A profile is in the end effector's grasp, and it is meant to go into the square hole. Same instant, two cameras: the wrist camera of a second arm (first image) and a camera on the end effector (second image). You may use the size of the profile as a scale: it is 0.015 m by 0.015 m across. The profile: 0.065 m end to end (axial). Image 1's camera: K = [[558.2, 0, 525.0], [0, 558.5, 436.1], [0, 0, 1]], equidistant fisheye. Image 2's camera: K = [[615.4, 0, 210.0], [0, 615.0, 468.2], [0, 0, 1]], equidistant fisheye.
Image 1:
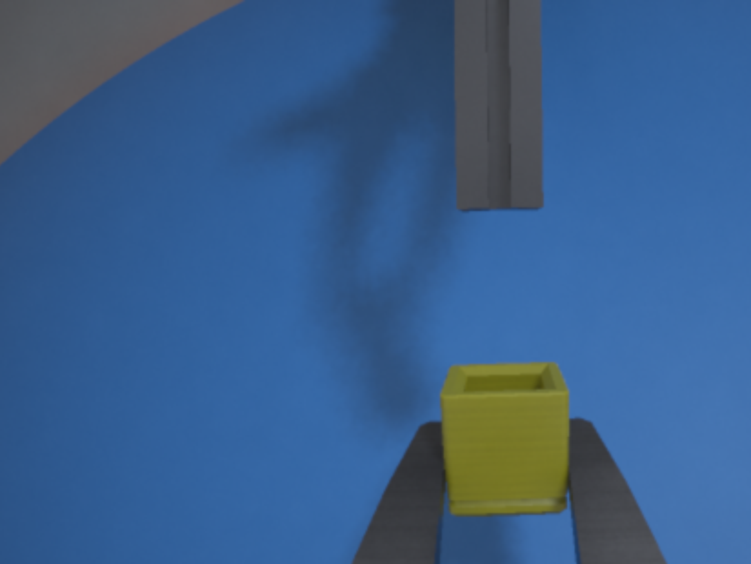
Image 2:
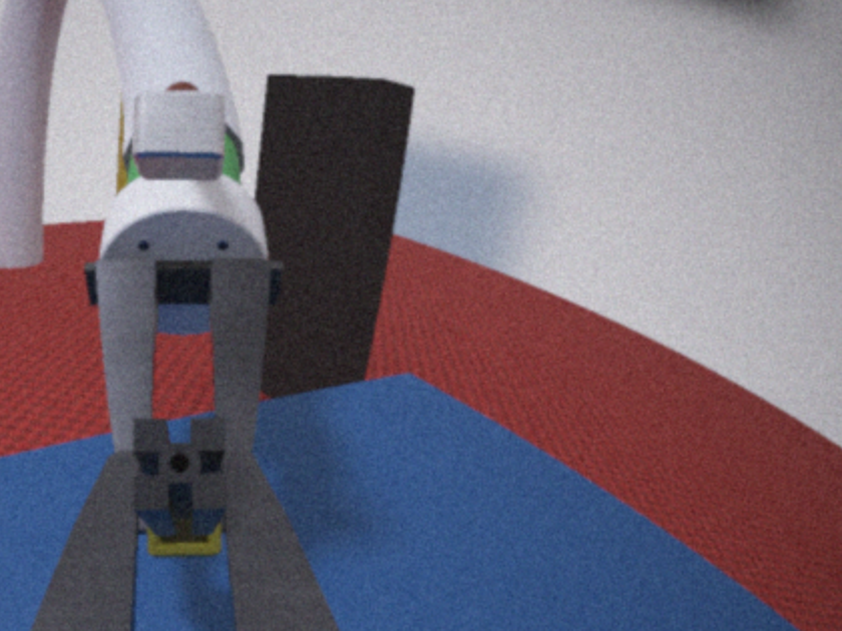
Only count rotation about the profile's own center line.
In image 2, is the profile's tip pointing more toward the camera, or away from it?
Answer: away
